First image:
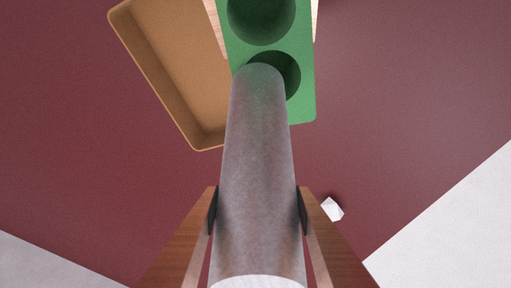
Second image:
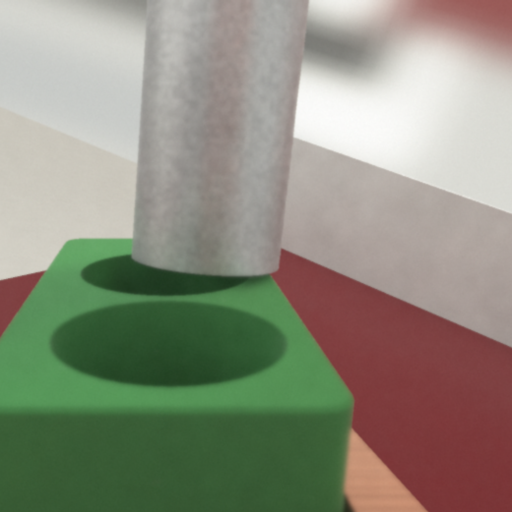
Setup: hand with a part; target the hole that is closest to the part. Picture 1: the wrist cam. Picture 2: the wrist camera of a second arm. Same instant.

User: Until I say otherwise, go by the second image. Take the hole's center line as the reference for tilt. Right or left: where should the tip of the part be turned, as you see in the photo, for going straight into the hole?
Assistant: right

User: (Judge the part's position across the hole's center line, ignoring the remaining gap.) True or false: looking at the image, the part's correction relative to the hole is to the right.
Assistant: False

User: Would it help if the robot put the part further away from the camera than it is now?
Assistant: No

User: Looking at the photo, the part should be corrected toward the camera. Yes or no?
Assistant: Yes

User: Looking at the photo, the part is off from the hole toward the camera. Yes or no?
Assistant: No

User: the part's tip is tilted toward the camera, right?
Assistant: yes

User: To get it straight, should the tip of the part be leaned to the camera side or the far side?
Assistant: Lean it 4° to the far side.
